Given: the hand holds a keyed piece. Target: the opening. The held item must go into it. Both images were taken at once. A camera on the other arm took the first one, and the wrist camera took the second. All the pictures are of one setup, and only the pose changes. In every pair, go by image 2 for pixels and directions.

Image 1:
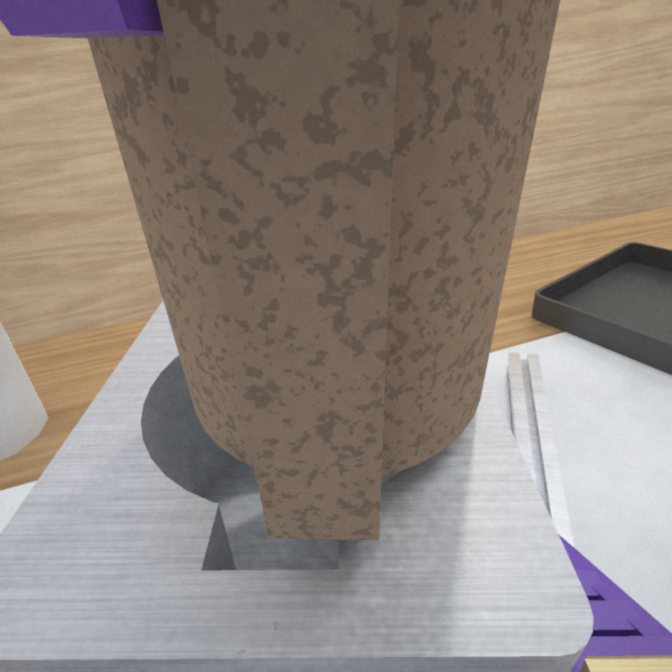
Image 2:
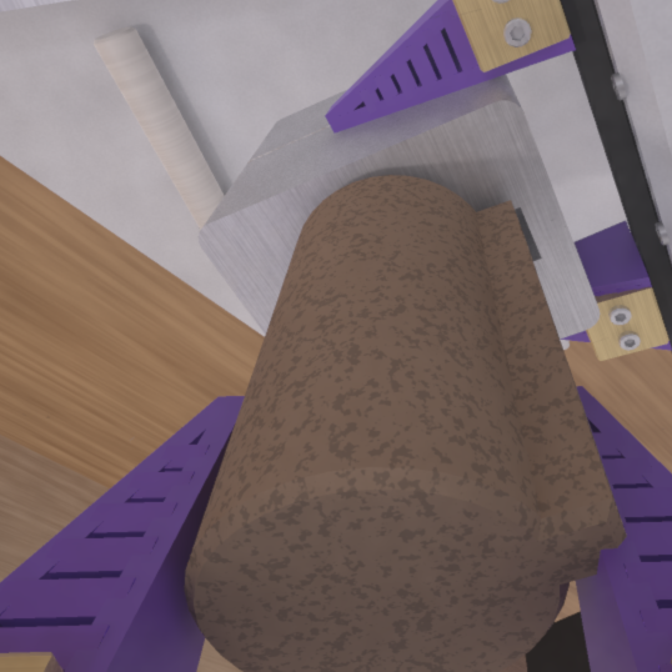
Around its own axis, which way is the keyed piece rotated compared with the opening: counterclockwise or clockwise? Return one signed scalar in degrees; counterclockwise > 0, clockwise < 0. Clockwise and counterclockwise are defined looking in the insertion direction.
-3
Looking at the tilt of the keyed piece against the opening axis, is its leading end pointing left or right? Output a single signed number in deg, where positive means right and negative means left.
-1
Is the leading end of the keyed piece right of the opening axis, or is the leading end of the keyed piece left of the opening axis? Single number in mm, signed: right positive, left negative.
-2.7
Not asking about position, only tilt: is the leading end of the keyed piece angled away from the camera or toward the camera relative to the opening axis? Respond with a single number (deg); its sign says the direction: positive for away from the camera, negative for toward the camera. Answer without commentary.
0
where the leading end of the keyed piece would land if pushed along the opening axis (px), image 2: [396, 256]

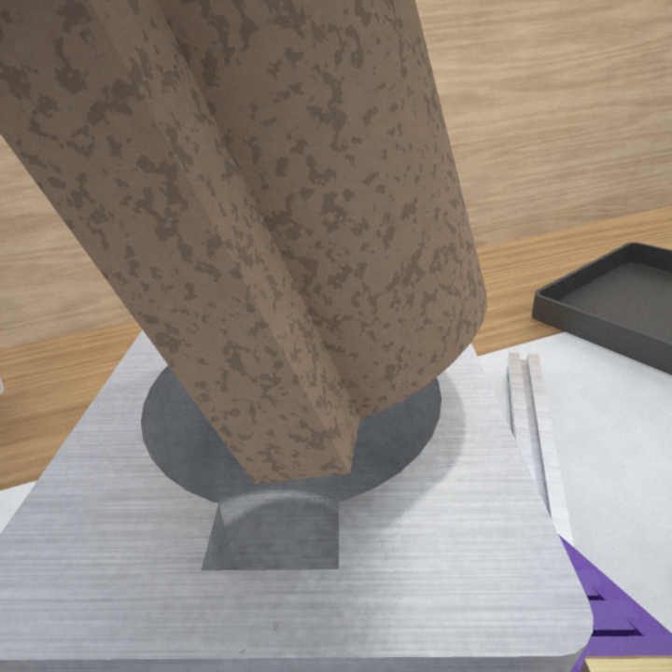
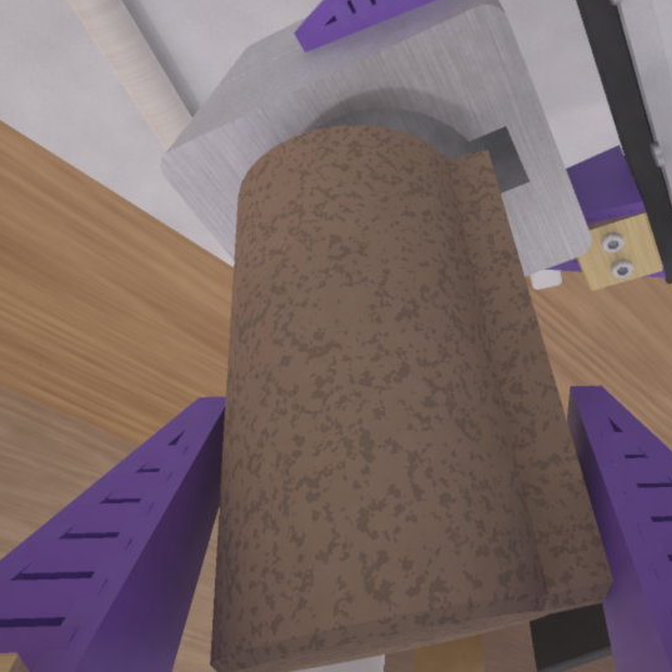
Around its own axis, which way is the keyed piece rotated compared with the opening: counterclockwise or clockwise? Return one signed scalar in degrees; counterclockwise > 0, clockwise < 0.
-10
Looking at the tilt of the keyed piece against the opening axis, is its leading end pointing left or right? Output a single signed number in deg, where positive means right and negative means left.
-10
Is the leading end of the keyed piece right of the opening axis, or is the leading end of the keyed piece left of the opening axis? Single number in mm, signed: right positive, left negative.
-6.6
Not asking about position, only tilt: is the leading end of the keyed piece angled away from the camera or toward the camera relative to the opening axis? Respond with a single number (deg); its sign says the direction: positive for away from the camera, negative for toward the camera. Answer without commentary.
-18
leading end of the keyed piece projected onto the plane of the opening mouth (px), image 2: [355, 182]

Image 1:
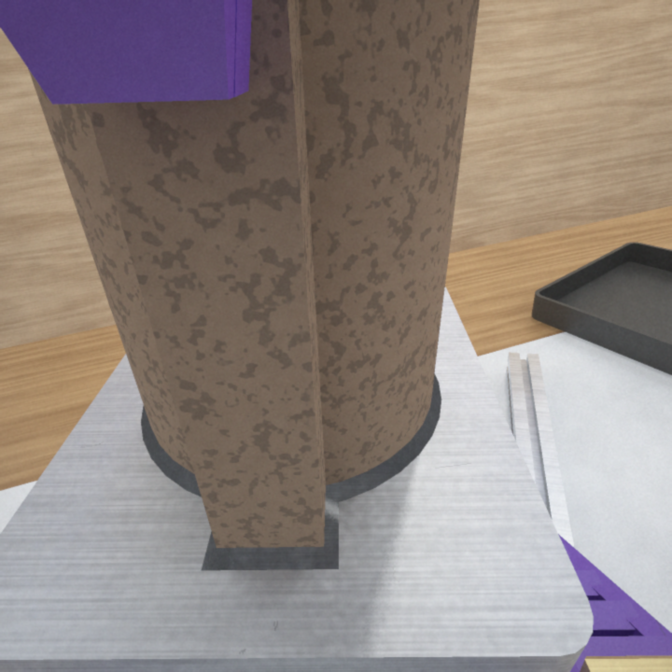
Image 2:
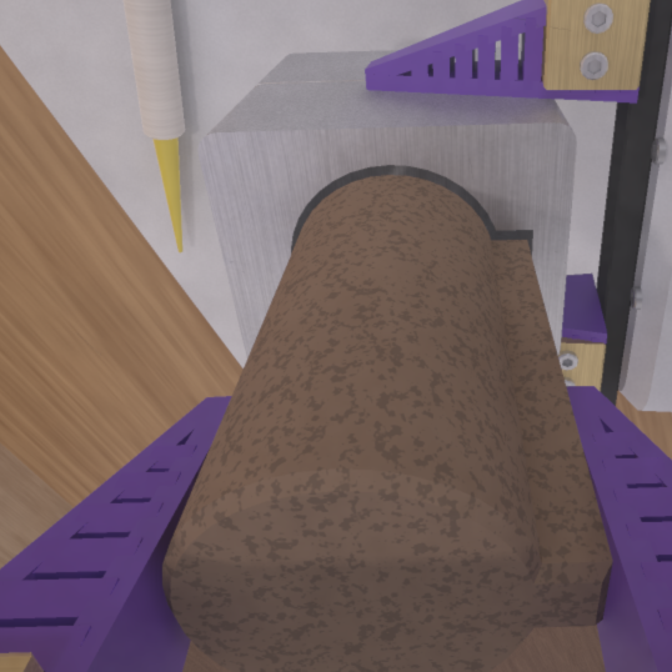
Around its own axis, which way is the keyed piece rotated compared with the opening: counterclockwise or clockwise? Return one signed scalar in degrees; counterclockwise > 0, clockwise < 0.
0
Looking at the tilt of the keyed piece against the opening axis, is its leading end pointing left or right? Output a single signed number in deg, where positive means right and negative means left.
0
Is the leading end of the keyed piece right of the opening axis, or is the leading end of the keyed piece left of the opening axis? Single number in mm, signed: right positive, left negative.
0.0
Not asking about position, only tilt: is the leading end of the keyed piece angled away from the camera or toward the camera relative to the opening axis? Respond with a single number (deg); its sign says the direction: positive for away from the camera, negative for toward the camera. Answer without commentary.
0
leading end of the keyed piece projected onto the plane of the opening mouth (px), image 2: [396, 261]

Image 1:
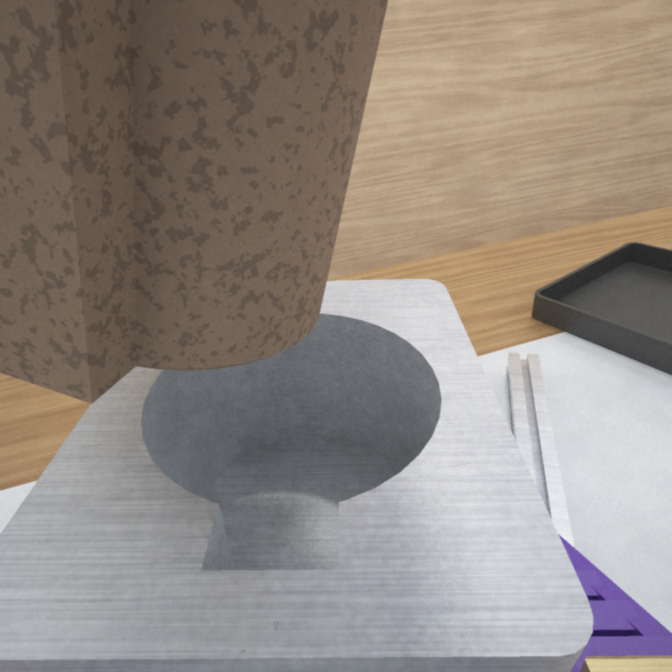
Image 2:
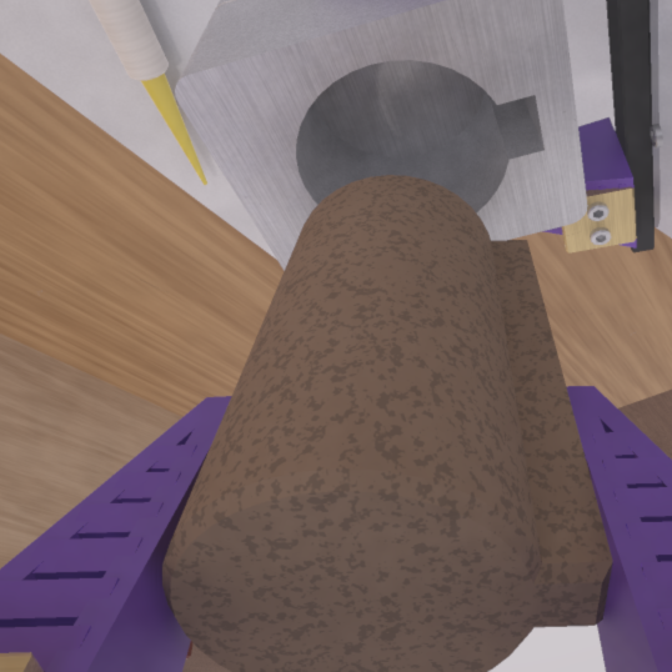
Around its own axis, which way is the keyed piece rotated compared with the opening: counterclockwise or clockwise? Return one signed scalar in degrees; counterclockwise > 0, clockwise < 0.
-13
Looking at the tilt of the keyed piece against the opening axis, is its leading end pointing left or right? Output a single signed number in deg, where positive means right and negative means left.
5
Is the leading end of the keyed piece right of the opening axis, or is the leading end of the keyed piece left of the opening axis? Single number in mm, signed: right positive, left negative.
-2.9
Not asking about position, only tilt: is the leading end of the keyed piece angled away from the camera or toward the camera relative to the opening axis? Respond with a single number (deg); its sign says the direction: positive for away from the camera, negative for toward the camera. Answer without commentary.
13
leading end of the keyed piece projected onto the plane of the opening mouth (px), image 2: [394, 224]

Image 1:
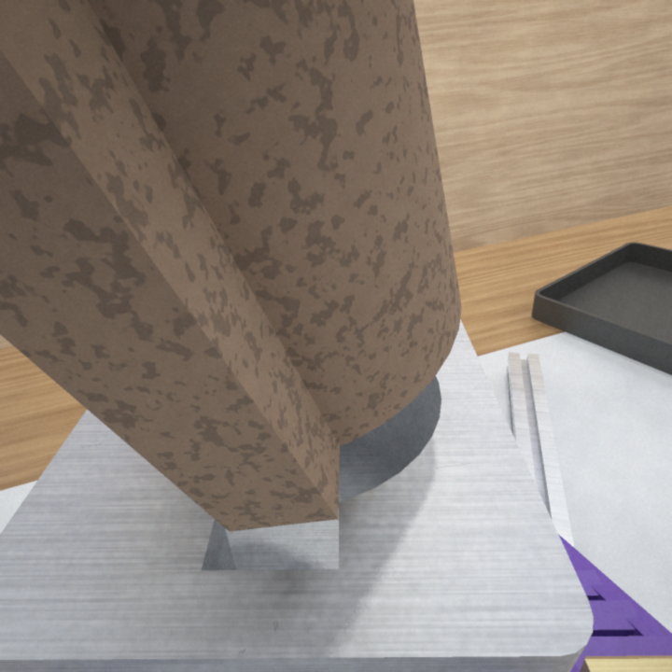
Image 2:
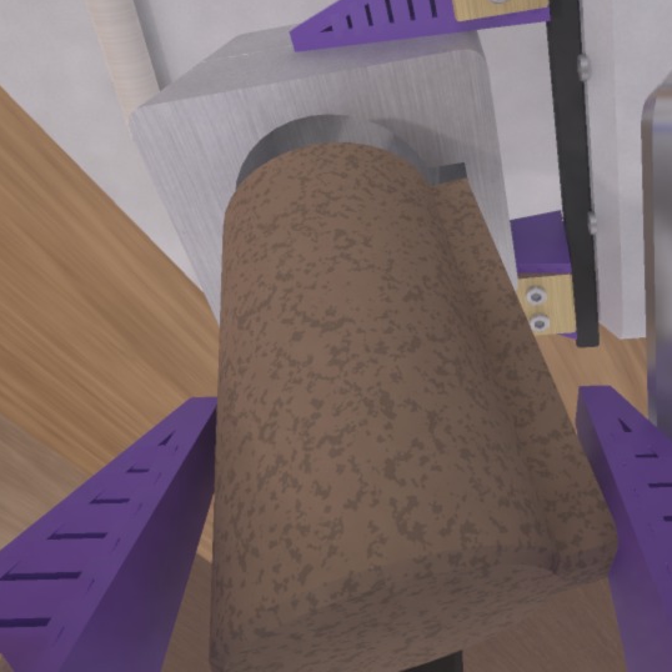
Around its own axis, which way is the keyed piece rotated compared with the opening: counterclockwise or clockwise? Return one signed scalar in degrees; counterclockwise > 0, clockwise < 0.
-3
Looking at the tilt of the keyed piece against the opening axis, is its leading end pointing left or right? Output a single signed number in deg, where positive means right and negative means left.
-17
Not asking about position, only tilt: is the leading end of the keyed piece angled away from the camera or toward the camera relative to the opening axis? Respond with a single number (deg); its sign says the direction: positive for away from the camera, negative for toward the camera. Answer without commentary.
-9
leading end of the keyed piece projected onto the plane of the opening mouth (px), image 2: [341, 200]

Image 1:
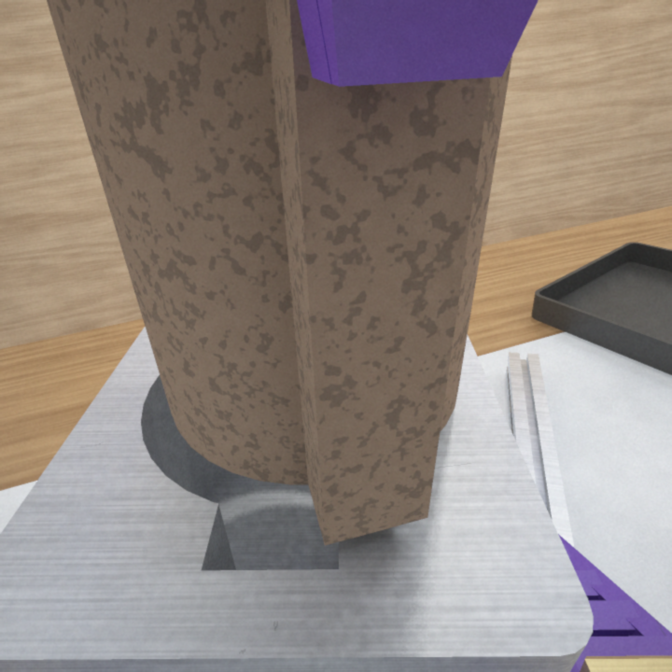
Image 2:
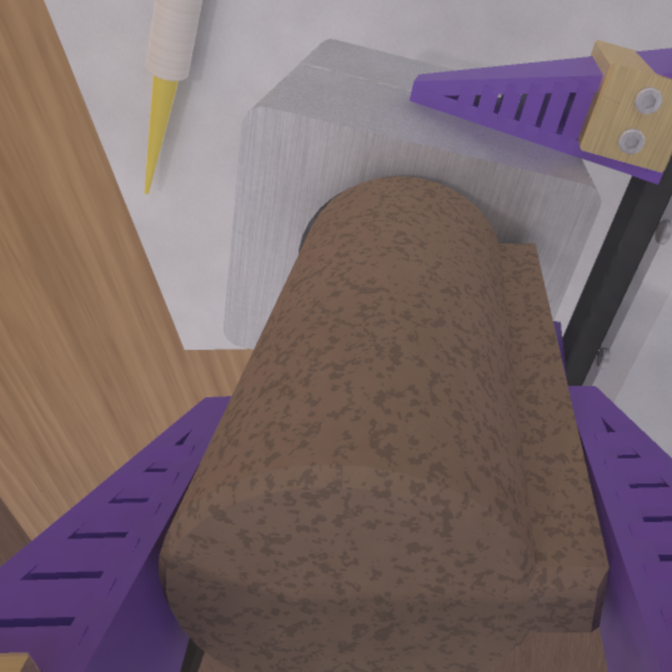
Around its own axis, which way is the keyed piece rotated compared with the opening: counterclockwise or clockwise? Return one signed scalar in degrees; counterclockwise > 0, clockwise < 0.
16
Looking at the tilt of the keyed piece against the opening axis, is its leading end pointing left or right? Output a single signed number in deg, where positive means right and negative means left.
0
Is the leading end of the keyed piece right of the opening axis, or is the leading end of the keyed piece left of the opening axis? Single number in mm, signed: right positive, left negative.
0.5
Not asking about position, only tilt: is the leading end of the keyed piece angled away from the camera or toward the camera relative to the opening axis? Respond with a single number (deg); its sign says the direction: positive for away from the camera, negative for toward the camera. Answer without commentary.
0
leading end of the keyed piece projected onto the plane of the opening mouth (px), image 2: [404, 259]
